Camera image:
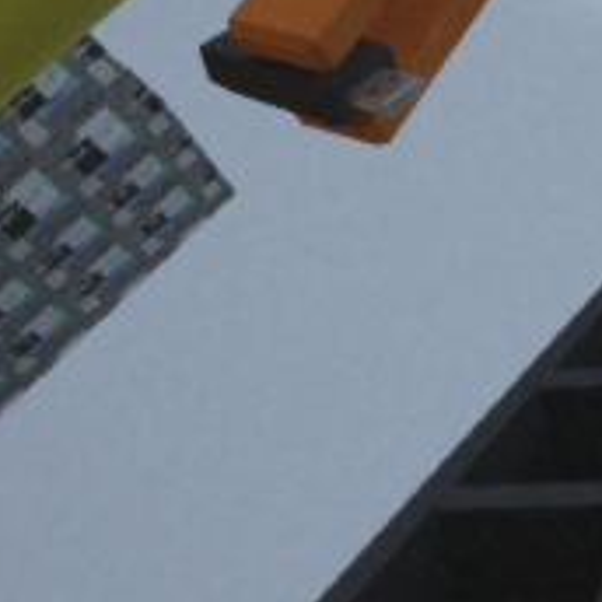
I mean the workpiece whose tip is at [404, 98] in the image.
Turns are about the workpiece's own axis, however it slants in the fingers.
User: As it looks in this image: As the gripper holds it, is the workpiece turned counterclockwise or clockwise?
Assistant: clockwise
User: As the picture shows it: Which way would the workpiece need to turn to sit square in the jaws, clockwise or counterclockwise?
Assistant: counterclockwise
